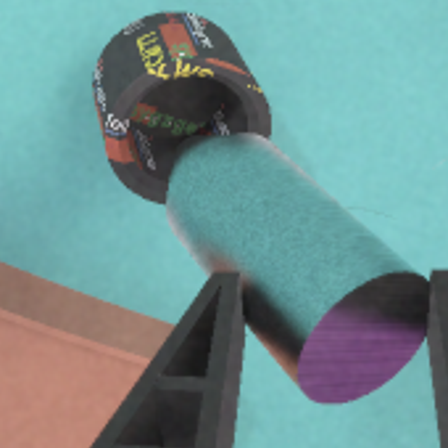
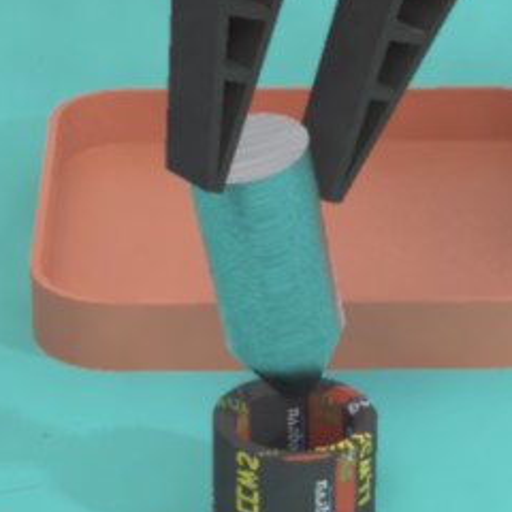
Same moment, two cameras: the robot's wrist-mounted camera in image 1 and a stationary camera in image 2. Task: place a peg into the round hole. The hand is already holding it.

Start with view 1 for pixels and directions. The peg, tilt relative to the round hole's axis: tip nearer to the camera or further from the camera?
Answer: nearer
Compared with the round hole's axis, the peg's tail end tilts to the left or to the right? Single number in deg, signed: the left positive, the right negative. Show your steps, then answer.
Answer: Tip at (193, 155)
50 mm back along its center line: (327, 297)
If it were straight, that would be at (261, 317)
The difference has a component of 68.6 px to the right
At about 6.26 px/mm, that's 68.6 / 6.26 = 11.0 mm
Its tail end leans asin(11.0 / 50) = 13° that way, so its tip points to the left
Answer: -13
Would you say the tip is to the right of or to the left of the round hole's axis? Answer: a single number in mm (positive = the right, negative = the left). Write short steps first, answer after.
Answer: Tip at (193, 155), round hole at (190, 136)
Gap along the axis ≈ 6.7 mm
Pushed straight in, it lands at (186, 138)
Its miss has a component of 4.2 px to the left
Scale that way ≈ 4.71 px/mm
Offset = 4.2 / 4.71 = 0.9 mm
Answer: -0.9
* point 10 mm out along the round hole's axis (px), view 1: (200, 161)
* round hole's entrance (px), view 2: (295, 414)
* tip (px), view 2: (296, 385)
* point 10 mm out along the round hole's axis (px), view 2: (295, 374)
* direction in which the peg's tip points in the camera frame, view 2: [0.18, 0.83, 0.52]
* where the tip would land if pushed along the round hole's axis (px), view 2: (296, 412)
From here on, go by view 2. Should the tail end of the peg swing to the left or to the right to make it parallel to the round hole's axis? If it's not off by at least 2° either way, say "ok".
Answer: right
